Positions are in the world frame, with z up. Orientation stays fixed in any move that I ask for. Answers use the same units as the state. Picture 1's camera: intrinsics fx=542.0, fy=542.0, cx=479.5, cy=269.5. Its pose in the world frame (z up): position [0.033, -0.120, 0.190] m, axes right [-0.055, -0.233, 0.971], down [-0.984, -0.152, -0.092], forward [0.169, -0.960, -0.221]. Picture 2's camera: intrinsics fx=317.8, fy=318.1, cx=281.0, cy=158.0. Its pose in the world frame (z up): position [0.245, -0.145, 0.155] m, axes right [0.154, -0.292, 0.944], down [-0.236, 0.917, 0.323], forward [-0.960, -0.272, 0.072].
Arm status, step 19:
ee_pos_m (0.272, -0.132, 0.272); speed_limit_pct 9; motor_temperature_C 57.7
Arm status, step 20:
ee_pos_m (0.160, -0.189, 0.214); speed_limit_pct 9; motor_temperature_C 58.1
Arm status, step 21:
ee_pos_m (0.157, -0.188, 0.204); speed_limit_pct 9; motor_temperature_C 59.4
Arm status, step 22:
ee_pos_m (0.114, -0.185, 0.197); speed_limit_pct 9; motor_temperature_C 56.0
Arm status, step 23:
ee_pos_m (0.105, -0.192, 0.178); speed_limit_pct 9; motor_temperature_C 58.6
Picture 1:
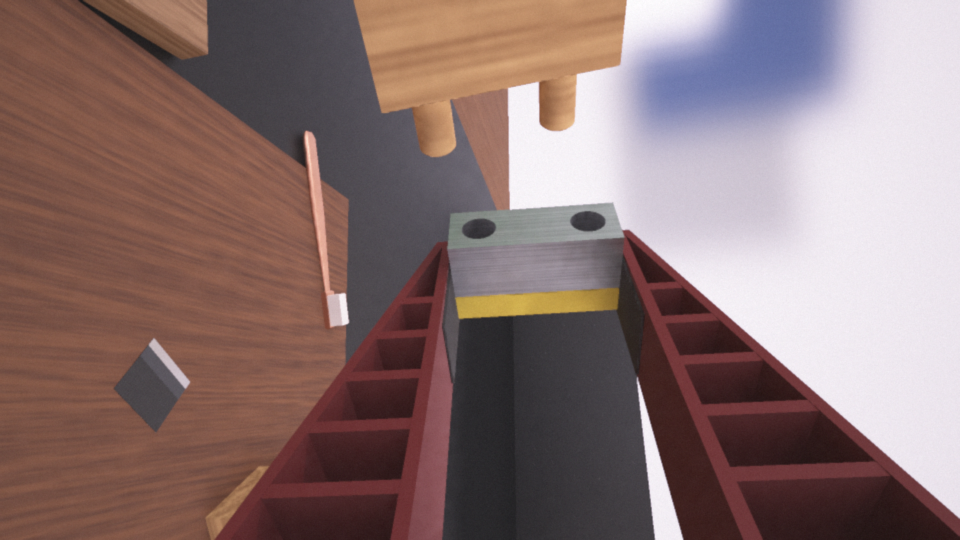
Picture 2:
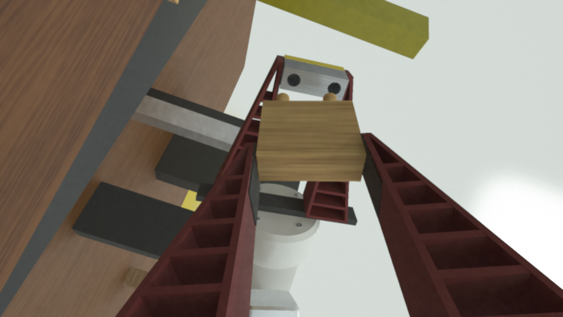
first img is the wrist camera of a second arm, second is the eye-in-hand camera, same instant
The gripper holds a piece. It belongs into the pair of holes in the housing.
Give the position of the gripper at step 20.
(0.160, -0.189, 0.214)
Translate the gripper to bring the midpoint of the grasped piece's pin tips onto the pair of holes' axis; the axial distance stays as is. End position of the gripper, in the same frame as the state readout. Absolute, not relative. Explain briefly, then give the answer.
Now at (0.105, -0.192, 0.178)
Move by (0.000, -0.001, 0.007)
x: 0.105 + 0.000 = 0.105
y: -0.192 - 0.001 = -0.193
z: 0.178 + 0.007 = 0.185
Final answer: (0.105, -0.193, 0.185)
